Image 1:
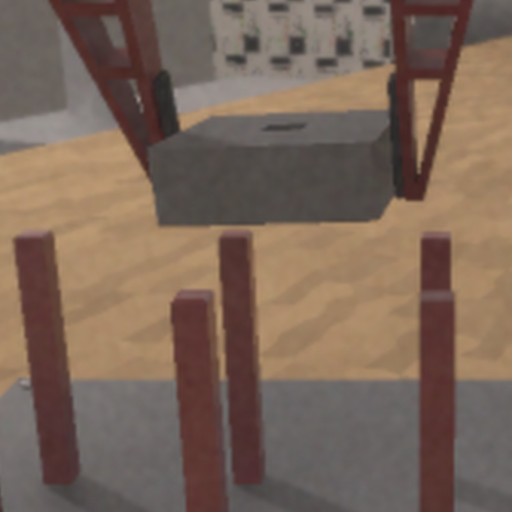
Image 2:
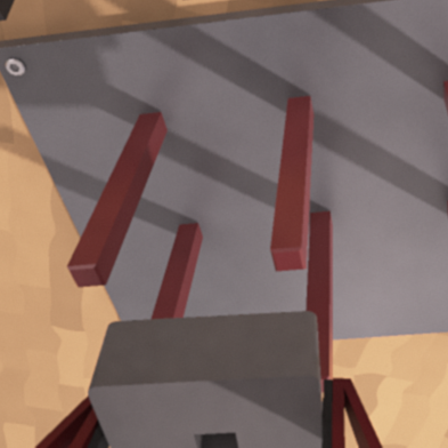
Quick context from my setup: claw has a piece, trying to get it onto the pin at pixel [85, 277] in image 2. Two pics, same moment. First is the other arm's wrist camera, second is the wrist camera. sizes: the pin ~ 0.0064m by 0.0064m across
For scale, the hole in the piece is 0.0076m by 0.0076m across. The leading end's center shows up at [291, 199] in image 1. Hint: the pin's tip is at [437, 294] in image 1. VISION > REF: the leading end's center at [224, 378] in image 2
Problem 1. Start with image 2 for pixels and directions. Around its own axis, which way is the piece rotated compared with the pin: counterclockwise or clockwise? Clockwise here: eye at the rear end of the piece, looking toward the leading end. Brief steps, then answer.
Across its leading end, its midline runs from [128, 383] to [320, 373]
Matched to the pin, that would run from [130, 389] to [319, 367]
So it's rolled about 6° clockwise
Answer: Clockwise

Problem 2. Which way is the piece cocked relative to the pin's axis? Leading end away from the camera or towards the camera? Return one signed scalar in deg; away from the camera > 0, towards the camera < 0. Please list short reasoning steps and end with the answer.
Leading end at [224, 378]
10 mm back along its center line: [219, 426]
If it were straight, that would be at [216, 426]
The difference has a component of 0.8 px towards the camera
At about 3.01 px/mm, that's 0.8 / 3.01 = 0.3 mm
Its rear end leans asin(0.3 / 10) = 2° that way, so its leading end points away from the camera
Answer: 2

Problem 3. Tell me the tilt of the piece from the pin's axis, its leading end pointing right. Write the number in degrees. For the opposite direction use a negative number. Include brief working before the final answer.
Leading end at [224, 378]
10 mm back along its center line: [219, 426]
If it were straight, that would be at [216, 426]
The difference has a component of 2.6 px right
At about 5.26 px/mm, that's 2.6 / 5.26 = 0.5 mm
Its rear end leans asin(0.5 / 10) = 3° that way, so its leading end points left
Answer: -3
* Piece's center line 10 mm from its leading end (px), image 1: [286, 146]
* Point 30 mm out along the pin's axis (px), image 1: [438, 122]
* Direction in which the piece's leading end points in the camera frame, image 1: [0.05, 0.95, 0.32]
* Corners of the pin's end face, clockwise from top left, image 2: [69, 270], [93, 268], [102, 285], [78, 287]
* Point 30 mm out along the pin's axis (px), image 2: [25, 416]
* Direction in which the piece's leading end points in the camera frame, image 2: [-0.03, -0.55, 0.84]
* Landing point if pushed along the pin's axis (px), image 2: [232, 325]
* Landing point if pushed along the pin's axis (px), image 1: [294, 265]

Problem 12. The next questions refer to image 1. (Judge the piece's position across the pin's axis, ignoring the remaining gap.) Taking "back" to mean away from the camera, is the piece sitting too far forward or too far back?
too far back

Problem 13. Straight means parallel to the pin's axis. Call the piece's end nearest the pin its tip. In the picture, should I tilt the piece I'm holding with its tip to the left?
Yes

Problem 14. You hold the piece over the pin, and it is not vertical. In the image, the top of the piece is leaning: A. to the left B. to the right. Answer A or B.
A
